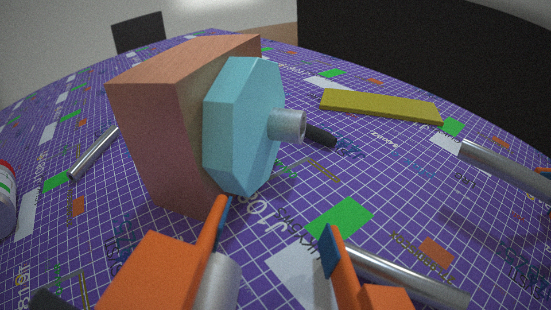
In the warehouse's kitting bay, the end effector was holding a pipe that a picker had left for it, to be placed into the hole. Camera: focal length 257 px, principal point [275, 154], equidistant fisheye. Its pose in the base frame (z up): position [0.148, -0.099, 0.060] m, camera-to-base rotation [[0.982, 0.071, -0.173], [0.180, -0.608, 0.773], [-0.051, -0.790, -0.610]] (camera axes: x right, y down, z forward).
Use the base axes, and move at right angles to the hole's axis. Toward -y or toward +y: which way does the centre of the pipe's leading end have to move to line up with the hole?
-y
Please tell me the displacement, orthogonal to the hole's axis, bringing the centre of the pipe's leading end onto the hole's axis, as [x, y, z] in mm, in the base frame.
[-0.5, -3.6, -1.5]
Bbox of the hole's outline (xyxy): [299, 116, 305, 138]
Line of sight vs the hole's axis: 78.3°
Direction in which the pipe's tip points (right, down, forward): [-0.68, -0.38, 0.62]
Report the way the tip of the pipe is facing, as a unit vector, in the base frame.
[-0.81, 0.59, -0.04]
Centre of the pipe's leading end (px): [460, 148]
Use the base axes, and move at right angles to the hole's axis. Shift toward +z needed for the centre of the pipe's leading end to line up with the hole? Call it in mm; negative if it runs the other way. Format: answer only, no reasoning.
-1.5
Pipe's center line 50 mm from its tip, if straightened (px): [529, 163]
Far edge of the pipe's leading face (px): [460, 149]
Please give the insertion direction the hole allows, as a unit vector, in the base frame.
[-0.99, 0.15, 0.00]
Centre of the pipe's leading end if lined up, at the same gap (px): [461, 154]
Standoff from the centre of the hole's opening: 84.6 mm
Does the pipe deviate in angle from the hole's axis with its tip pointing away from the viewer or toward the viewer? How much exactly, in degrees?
Away, 24.9°
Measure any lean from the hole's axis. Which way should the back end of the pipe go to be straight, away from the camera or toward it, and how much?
Away from the camera, 24.9 degrees.
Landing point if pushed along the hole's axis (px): [304, 121]
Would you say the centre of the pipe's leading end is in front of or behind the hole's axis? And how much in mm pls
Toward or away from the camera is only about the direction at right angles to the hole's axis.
Hard to tell from this view: somewhere between 2.0 mm in front and 9.0 mm behind. A closer look or another angle would help.
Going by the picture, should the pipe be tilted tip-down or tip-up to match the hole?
tip-down
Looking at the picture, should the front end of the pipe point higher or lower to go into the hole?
lower
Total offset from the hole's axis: 3.9 mm
